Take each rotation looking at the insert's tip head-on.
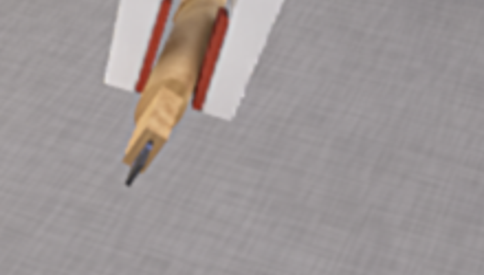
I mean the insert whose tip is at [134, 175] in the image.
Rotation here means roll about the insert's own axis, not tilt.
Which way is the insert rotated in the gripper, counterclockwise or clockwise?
clockwise
